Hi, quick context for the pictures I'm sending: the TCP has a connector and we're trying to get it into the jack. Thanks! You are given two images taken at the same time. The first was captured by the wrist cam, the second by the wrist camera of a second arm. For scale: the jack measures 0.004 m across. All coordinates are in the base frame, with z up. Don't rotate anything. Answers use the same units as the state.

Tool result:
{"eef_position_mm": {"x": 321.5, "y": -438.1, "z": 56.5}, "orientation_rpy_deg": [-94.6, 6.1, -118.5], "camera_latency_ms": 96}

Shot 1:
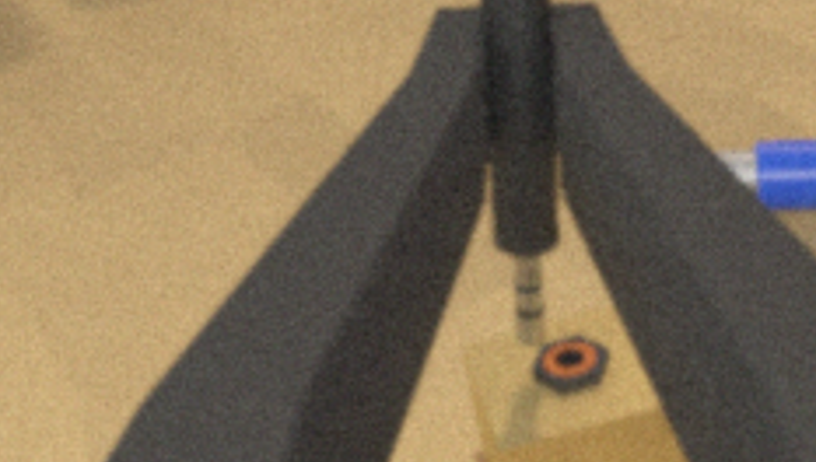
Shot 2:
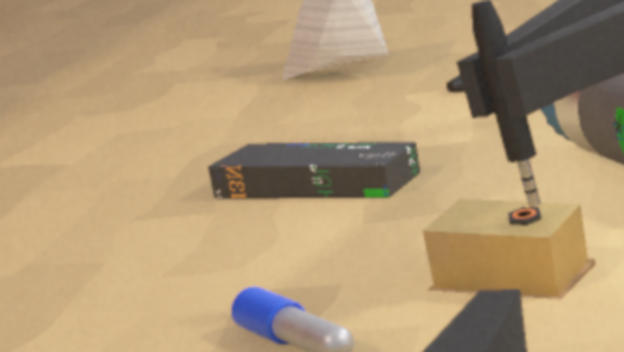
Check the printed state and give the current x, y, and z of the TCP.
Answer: {"x": 321.5, "y": -438.1, "z": 56.5}
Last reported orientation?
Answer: [-94.6, 6.1, -118.5]
